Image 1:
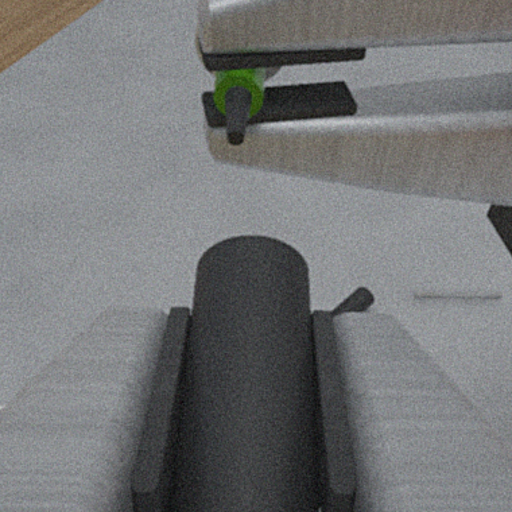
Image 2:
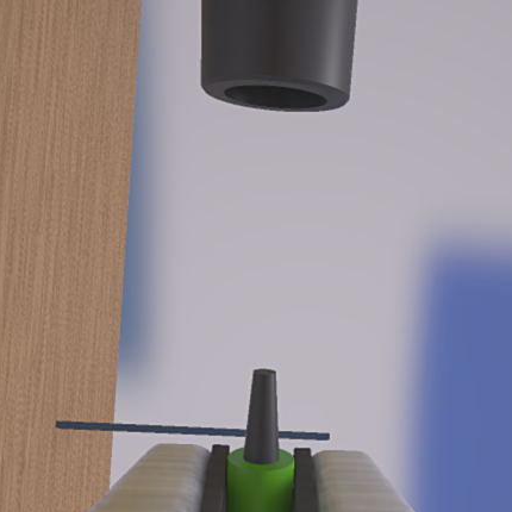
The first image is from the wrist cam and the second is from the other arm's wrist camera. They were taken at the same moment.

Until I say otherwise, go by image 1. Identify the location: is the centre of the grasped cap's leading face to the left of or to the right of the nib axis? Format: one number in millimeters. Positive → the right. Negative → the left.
3

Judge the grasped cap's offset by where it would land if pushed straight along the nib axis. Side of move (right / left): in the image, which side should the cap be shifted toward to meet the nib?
Left
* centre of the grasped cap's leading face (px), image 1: (253, 273)
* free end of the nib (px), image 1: (235, 138)
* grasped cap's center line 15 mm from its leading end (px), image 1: (249, 386)
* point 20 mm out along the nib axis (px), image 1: (228, 241)
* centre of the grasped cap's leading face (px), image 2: (275, 97)
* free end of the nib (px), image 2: (264, 371)
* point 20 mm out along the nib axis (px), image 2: (272, 164)
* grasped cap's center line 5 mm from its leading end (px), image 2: (278, 30)
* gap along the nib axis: 25 mm
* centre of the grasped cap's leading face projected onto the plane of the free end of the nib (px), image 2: (264, 378)
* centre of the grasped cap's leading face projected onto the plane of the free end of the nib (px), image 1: (257, 139)
